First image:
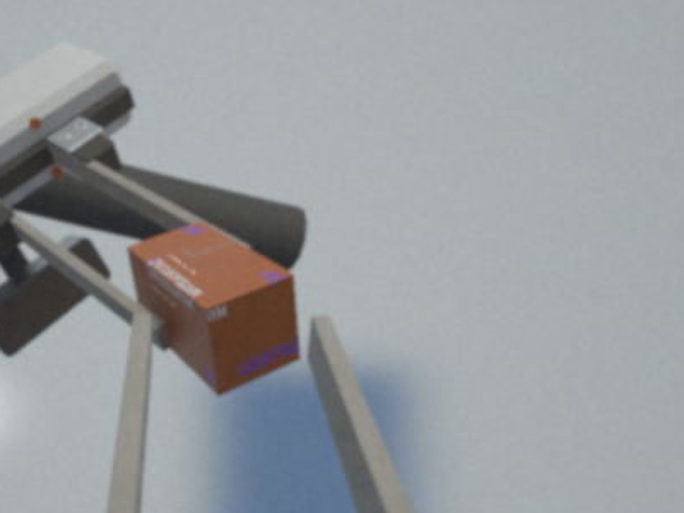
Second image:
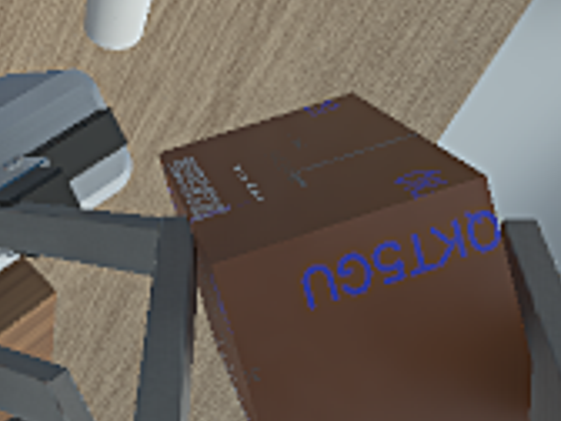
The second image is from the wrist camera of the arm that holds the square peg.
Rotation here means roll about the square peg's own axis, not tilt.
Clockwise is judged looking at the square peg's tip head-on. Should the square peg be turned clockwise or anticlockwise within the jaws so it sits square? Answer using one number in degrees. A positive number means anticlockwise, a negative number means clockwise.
+16
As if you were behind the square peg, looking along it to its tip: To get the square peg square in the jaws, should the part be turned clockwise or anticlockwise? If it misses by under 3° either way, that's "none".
Clockwise
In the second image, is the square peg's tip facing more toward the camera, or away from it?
Away
